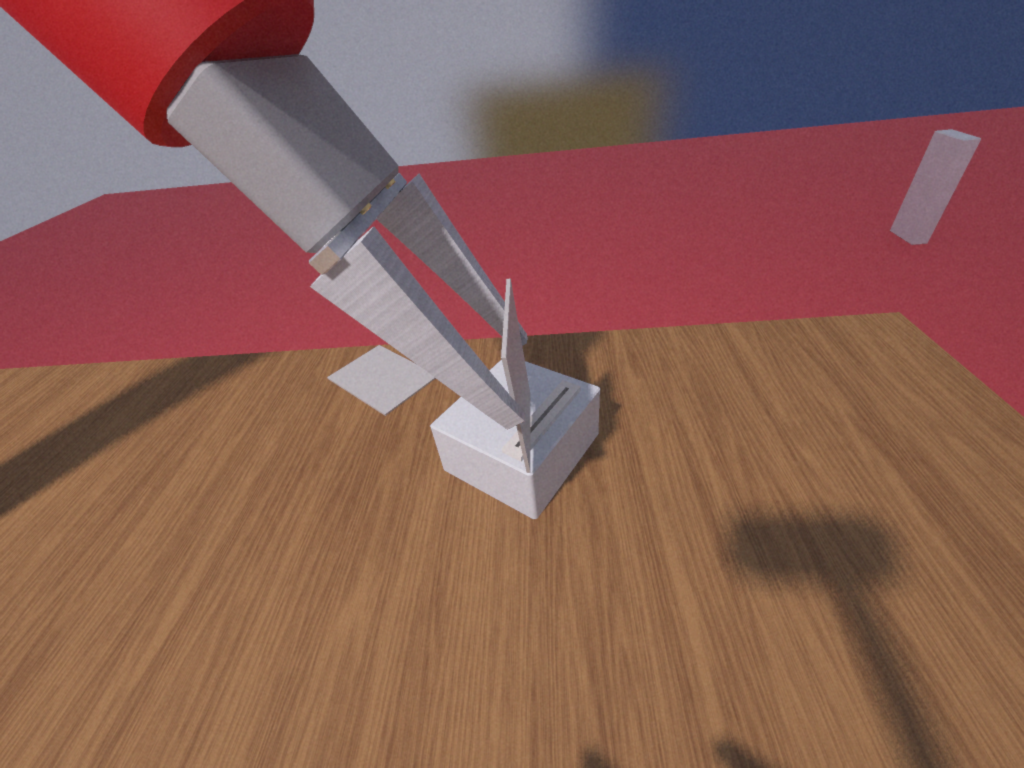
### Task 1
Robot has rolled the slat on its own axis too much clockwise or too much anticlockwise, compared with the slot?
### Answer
anticlockwise
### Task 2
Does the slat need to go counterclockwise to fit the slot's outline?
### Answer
No
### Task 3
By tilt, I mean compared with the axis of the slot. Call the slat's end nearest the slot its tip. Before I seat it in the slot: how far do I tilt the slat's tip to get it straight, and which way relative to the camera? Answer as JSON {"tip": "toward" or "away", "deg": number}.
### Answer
{"tip": "toward", "deg": 5}
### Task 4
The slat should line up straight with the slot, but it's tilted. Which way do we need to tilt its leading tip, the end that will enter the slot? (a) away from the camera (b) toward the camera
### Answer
b
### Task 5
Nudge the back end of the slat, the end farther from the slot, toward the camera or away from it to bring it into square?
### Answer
Away from it
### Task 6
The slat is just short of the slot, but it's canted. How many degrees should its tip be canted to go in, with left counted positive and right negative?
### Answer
+3°
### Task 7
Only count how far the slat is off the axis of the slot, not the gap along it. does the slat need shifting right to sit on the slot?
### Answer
yes
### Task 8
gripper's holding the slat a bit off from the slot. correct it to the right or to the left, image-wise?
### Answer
to the right
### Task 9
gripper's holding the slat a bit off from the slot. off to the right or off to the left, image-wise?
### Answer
to the left
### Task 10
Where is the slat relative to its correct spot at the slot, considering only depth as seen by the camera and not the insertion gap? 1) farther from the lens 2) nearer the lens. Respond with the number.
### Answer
2
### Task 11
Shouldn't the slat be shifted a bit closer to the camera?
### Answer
No
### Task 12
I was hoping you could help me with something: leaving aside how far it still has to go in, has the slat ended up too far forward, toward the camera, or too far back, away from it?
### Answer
forward
